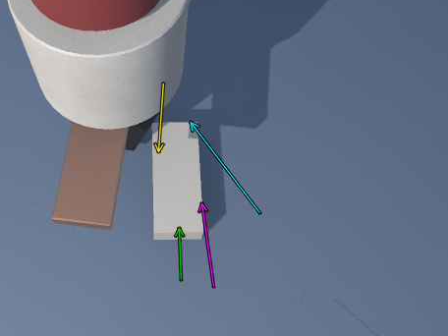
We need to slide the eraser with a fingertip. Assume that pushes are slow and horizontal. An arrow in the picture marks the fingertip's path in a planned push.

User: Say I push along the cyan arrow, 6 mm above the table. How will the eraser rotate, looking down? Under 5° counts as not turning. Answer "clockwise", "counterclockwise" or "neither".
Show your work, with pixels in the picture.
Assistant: The push goes from (260, 213) to (190, 122).
In the picture, it goes mostly up.
The center of mass is at (176, 179).
The push's line passes right of the center of mass.
Pushing up, right of the center of mass, turns it counterclockwise.
Answer: counterclockwise
